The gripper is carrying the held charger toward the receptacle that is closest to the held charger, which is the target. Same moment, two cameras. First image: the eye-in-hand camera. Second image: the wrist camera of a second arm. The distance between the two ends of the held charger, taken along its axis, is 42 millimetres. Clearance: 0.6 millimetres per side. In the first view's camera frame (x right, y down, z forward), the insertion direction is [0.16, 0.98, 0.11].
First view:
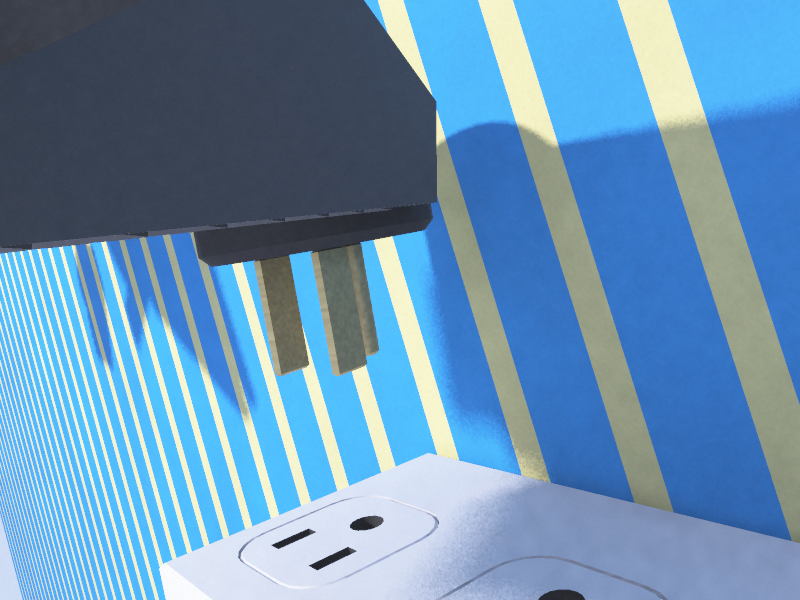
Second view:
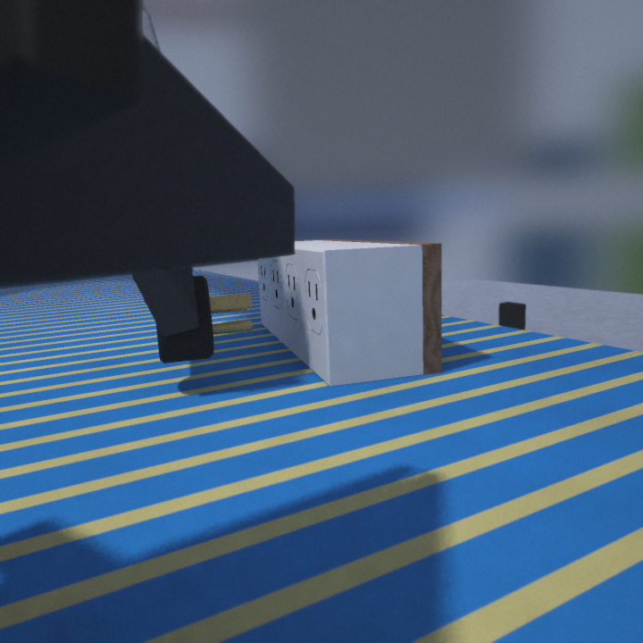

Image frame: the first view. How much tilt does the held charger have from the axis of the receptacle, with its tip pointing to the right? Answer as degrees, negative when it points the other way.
0
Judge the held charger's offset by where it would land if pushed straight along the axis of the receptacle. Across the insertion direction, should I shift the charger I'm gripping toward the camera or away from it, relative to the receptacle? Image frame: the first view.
I should shift it away from the camera.
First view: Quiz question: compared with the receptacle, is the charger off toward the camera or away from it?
Toward it
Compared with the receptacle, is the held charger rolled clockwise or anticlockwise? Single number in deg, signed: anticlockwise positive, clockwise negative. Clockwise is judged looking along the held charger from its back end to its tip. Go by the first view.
15
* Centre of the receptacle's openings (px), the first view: (338, 536)
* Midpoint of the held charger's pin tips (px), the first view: (342, 363)
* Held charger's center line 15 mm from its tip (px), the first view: (326, 271)
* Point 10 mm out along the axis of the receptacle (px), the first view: (328, 479)
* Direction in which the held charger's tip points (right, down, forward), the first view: [0.17, 0.98, 0.11]
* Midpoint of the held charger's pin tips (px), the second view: (250, 313)
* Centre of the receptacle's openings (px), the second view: (313, 301)
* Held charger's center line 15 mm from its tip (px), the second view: (217, 316)
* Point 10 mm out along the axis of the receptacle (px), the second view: (292, 303)
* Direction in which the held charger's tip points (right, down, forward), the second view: [0.96, -0.09, 0.28]
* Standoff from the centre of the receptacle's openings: 29 mm
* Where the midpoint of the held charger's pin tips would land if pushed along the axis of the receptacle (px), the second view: (310, 308)
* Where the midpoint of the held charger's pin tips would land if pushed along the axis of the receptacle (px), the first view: (373, 534)
